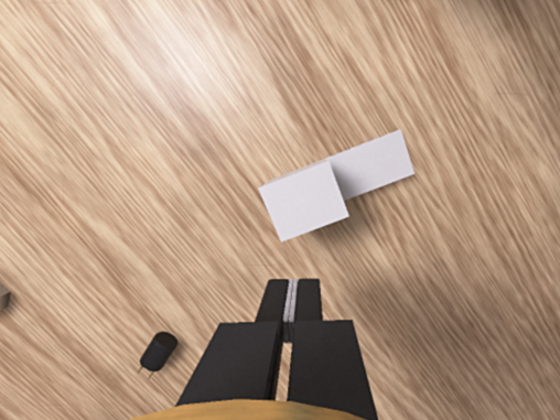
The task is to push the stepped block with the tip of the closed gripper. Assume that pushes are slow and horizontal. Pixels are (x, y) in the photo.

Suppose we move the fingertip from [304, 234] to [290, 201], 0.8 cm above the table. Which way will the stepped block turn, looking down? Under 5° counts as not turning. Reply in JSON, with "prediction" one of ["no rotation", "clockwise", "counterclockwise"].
{"prediction": "clockwise"}
